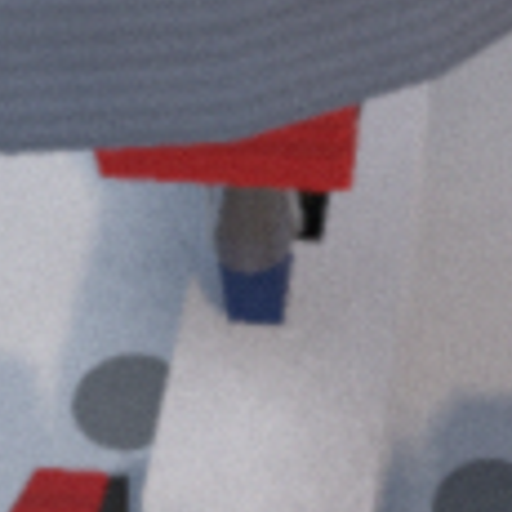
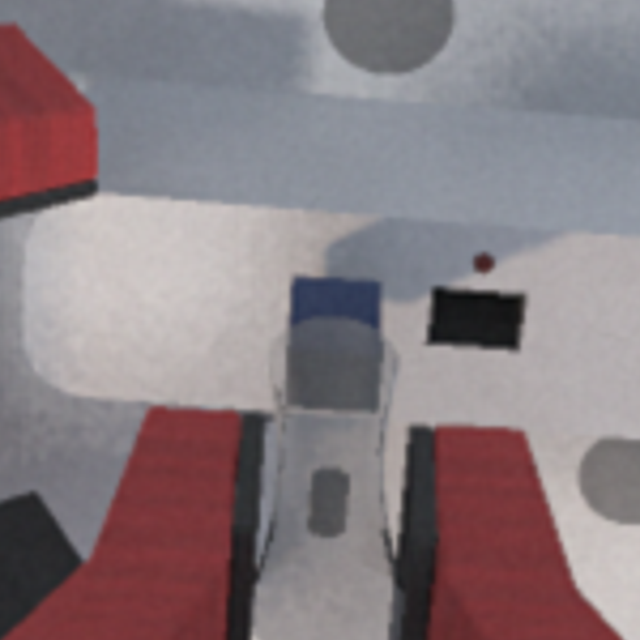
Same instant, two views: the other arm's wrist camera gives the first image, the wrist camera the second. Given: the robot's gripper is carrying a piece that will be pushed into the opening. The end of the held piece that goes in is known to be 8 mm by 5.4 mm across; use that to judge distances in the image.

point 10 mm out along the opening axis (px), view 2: (481, 377)
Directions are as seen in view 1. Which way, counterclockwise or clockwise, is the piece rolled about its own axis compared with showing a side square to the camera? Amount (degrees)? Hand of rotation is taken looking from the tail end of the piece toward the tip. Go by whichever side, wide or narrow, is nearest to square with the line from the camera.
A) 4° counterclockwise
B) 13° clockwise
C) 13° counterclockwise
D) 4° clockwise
B
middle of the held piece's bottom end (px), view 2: (334, 303)
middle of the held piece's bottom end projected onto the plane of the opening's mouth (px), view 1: (262, 307)
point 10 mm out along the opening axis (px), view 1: (295, 144)
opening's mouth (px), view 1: (298, 207)
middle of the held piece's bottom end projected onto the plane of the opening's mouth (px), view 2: (335, 290)
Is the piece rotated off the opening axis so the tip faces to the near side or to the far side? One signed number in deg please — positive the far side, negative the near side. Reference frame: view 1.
0
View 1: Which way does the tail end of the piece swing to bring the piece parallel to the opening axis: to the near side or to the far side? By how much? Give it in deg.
0°
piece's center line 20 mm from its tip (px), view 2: (331, 421)
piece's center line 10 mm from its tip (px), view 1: (253, 230)
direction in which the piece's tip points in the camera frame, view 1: [0.00, 0.62, 0.78]
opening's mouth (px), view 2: (476, 319)
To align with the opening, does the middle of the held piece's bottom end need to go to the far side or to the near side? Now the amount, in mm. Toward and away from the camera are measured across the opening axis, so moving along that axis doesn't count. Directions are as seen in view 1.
12 mm to the far side
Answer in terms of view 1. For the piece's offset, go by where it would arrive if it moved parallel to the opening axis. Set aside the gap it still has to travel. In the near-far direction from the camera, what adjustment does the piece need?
Move it farther from the camera.
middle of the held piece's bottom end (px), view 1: (261, 293)
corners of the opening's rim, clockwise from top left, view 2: (434, 288), (524, 295), (517, 349), (428, 342)
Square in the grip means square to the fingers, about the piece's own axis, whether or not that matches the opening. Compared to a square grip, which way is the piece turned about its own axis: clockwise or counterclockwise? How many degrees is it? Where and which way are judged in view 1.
0°
